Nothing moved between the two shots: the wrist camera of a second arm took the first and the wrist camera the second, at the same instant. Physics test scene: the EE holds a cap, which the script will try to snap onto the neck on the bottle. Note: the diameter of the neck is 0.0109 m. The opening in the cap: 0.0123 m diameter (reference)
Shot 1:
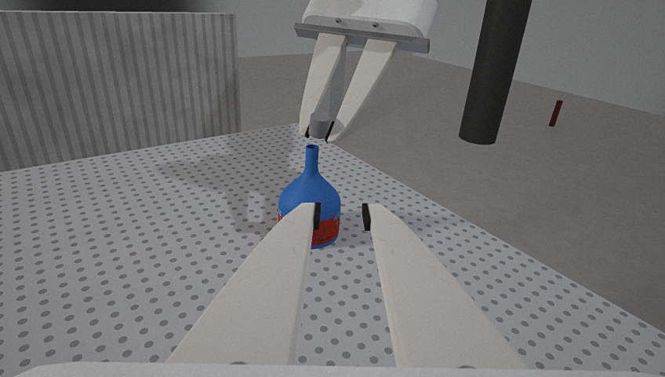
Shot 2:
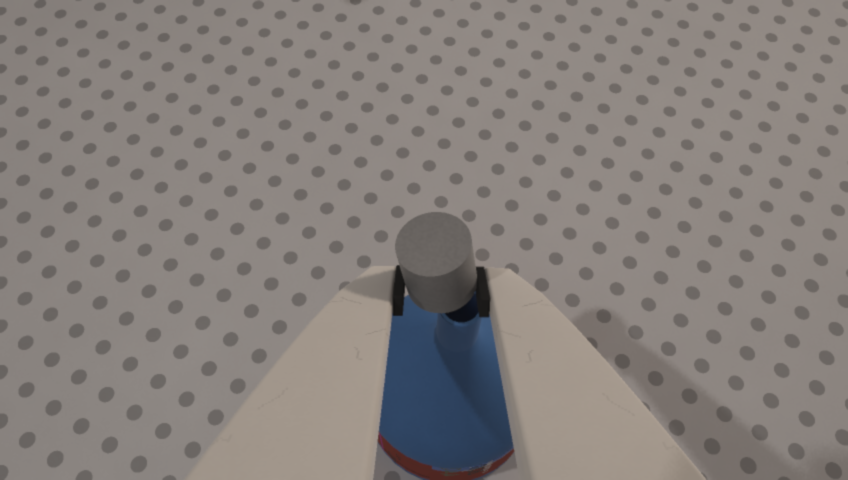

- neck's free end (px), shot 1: (312, 146)
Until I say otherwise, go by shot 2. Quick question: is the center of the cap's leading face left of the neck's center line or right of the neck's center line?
left
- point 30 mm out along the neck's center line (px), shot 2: (468, 247)
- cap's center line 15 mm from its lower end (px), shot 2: (433, 245)
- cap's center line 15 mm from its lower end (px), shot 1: (320, 117)
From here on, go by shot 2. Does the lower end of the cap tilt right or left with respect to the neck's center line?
right
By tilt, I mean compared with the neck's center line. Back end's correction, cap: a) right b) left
a
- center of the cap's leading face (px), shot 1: (318, 133)
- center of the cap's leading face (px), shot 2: (441, 282)
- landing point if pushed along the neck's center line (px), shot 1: (317, 147)
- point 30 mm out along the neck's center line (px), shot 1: (313, 111)
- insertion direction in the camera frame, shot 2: [0.00, 0.46, 0.89]
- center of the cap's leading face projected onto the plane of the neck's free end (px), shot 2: (440, 303)
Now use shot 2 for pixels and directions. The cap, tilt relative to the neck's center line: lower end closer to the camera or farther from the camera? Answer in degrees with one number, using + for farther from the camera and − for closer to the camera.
-6
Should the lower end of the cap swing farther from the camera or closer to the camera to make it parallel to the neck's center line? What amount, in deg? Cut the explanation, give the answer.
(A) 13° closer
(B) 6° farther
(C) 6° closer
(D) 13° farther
B
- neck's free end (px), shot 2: (461, 304)
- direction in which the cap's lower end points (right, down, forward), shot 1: [-0.14, 0.78, 0.60]
